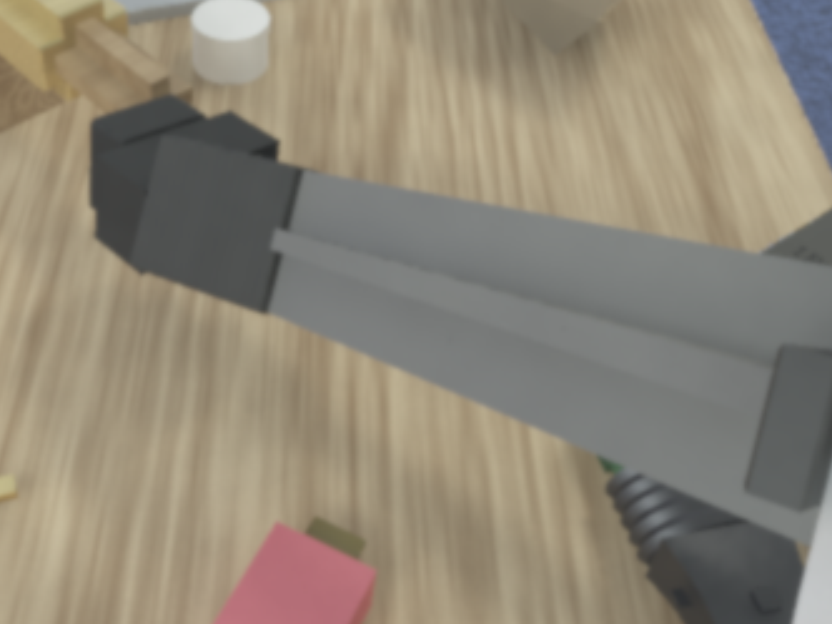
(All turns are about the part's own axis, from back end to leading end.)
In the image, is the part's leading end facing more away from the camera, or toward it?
away
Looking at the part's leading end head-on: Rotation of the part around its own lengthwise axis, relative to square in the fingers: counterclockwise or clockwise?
clockwise
